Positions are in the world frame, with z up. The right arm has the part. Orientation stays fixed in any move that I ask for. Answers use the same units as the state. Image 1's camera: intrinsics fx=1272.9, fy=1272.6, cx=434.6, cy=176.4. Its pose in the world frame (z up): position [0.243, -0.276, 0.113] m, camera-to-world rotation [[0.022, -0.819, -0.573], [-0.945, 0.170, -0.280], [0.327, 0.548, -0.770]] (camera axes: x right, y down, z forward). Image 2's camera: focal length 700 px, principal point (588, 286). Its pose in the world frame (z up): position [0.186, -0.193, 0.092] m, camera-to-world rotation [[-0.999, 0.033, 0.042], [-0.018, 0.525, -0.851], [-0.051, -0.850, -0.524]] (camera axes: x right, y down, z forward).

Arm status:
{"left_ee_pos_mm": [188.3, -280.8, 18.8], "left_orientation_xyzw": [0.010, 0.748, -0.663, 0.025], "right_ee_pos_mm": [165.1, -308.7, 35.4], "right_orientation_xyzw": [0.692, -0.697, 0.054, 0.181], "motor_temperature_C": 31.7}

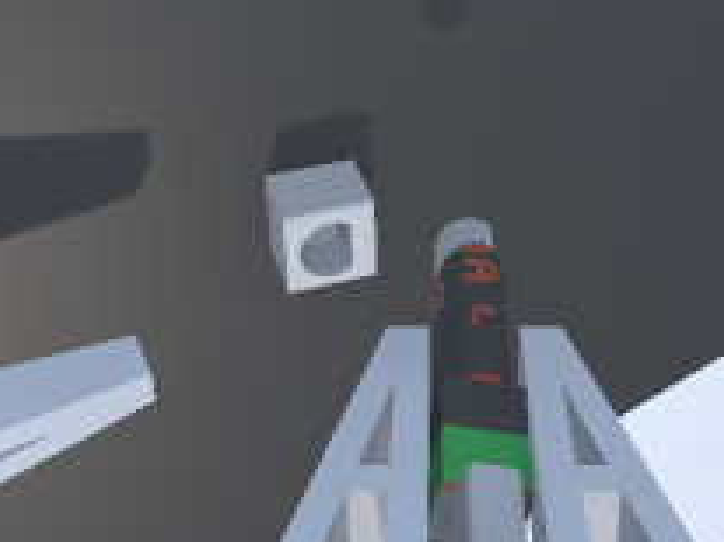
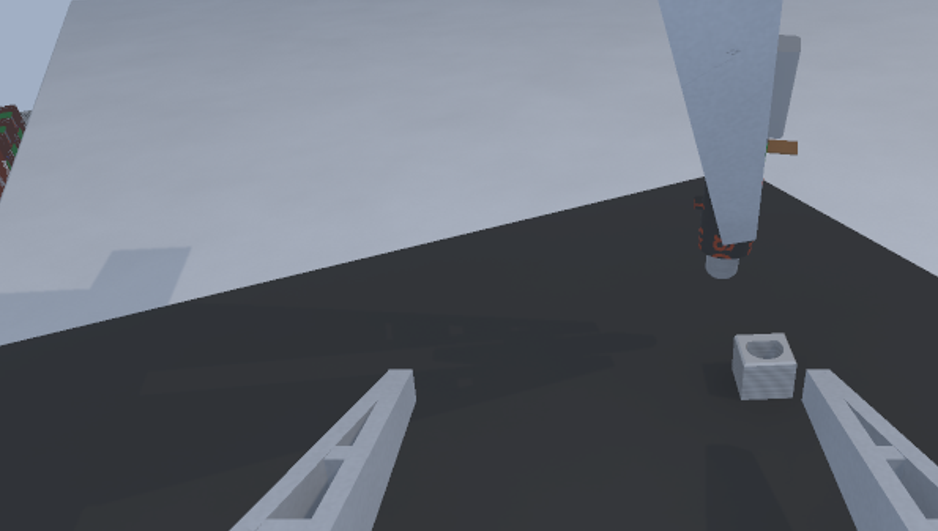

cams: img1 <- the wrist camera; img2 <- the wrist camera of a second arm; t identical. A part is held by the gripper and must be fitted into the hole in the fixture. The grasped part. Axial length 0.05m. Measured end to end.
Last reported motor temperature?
31.7 C

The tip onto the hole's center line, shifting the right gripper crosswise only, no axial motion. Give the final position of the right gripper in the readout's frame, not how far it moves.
[157.7, -298.0, 35.4]

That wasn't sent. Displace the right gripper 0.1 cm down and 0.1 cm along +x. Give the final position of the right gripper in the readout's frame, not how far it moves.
[166.1, -308.7, 34.4]
